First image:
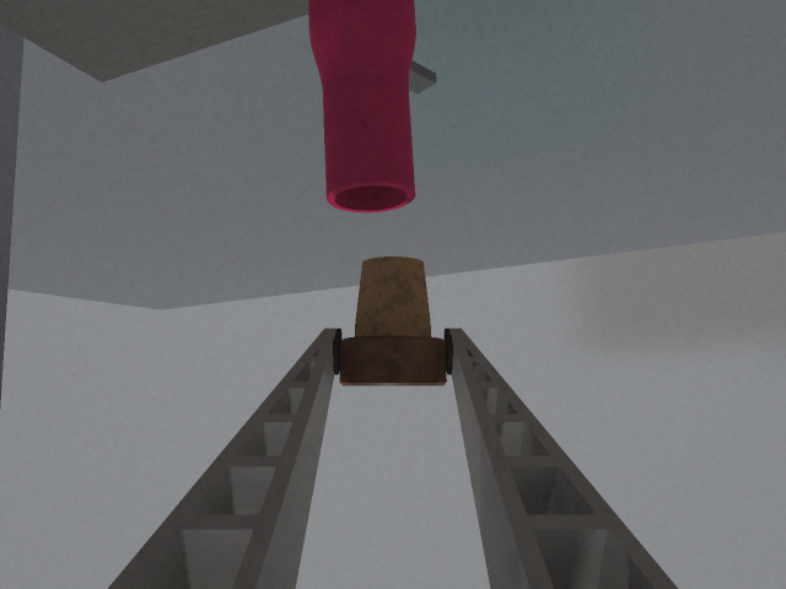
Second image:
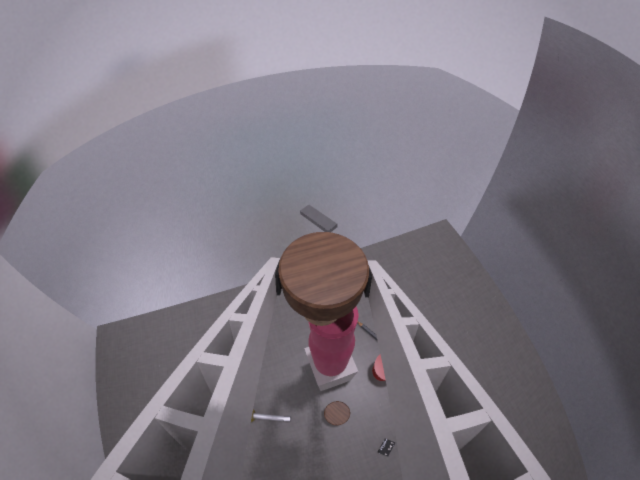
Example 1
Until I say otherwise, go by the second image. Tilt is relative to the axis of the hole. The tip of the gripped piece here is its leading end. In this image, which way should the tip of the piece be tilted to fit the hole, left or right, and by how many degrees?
Right, 3 degrees
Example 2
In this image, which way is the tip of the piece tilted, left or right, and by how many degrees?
Left, 3 degrees
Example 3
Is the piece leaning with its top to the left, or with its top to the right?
Top to the right
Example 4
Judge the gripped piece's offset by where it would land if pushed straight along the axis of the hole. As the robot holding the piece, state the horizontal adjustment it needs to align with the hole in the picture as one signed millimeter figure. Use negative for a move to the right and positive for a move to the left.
-6 mm
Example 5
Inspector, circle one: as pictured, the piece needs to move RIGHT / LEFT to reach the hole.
Right
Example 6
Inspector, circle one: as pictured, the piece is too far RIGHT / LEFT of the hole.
Left
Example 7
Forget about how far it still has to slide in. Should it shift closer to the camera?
No
